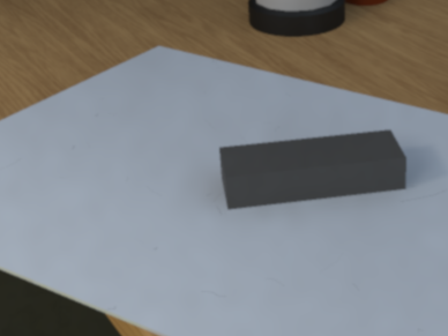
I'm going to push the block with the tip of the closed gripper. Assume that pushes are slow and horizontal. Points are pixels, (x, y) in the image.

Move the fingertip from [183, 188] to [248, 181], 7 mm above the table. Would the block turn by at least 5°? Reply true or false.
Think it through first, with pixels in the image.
In the image, it goes mostly right.
The center of mass is at [312, 168]. Projected to the push's height, it's at [312, 174].
The push's line passes through the center of mass.
Pushing right, through the center of mass, slides it with almost no turn.
Answer: false
